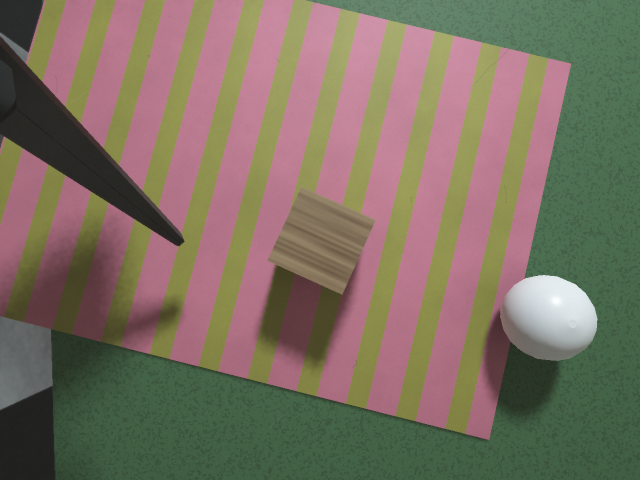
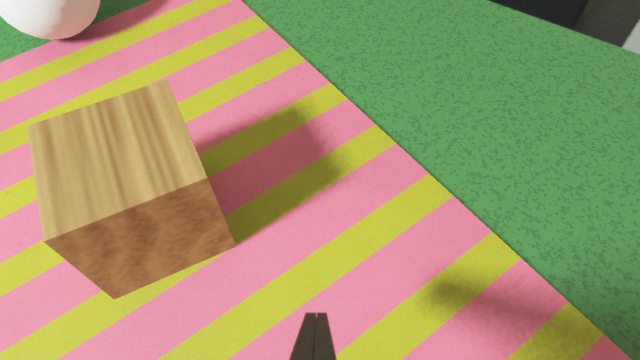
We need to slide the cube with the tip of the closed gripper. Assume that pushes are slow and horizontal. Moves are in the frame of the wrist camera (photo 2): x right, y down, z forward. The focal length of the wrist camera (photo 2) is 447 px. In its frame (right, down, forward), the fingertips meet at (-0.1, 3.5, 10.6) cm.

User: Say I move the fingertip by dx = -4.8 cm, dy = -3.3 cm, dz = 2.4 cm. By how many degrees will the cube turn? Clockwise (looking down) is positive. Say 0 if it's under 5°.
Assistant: 0

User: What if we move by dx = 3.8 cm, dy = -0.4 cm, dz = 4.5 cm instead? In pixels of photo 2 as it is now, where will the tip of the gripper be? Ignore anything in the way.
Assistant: (428, 270)

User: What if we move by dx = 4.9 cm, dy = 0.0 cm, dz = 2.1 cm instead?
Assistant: (489, 301)
